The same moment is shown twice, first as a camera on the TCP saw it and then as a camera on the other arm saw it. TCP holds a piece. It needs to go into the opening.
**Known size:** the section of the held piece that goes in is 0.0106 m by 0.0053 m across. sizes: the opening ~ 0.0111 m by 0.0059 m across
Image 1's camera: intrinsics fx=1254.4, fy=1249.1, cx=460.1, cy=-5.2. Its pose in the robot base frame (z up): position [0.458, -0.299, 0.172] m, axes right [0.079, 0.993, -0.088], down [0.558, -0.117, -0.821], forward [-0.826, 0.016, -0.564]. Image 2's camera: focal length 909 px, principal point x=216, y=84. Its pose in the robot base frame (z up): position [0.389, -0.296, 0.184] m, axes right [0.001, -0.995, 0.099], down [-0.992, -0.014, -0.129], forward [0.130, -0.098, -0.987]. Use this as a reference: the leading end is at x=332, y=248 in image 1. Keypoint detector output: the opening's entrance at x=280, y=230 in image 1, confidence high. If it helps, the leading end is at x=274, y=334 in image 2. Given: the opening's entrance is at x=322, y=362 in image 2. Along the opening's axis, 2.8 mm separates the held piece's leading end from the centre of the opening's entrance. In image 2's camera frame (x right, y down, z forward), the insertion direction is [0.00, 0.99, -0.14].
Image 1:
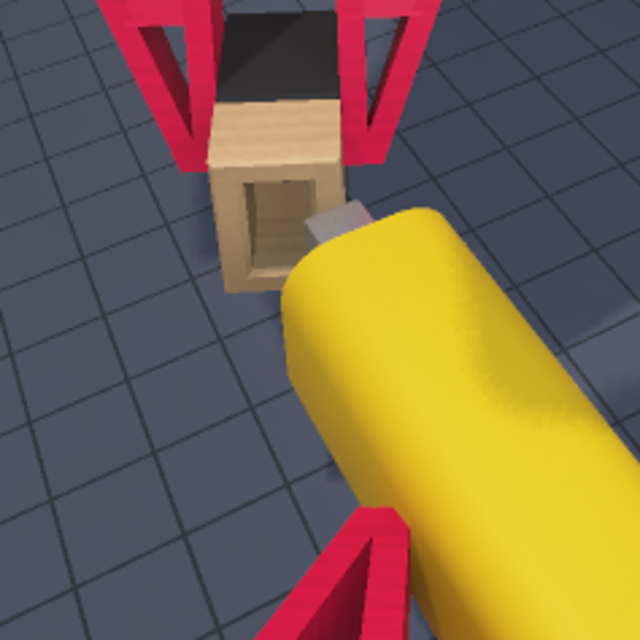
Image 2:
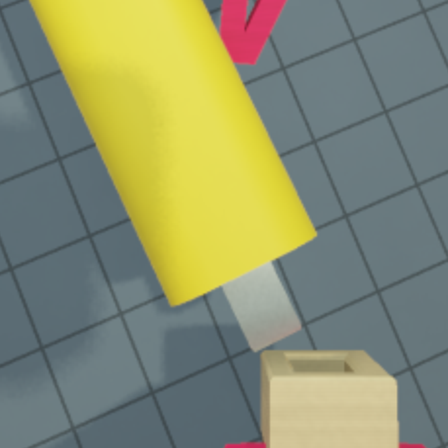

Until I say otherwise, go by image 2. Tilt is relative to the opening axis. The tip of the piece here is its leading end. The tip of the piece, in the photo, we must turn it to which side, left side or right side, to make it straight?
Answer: left
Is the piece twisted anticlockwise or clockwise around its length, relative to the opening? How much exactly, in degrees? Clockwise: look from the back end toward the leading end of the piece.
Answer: 0°
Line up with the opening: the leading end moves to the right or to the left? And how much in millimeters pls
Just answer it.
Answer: right, 4.8 mm
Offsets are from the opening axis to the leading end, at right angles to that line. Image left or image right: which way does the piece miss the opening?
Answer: Image left
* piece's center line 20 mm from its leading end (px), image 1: x=440, y=409
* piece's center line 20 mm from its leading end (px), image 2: x=190, y=158
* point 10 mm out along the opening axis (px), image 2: x=320, y=262
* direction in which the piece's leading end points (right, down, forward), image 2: [0.43, 0.89, -0.13]
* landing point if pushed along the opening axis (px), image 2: x=275, y=362
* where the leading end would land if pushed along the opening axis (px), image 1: x=332, y=227
